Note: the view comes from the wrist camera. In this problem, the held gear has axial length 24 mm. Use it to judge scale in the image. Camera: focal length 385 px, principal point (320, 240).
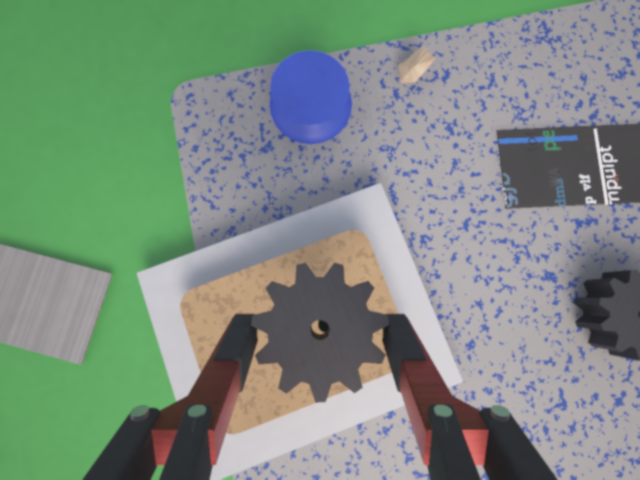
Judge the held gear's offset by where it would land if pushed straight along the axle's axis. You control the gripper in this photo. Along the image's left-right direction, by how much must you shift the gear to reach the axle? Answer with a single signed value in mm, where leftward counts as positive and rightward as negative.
-2.5 mm
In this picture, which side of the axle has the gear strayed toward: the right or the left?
It has strayed toward the left.
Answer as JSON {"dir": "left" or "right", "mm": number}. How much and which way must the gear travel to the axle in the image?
{"dir": "right", "mm": 2.5}
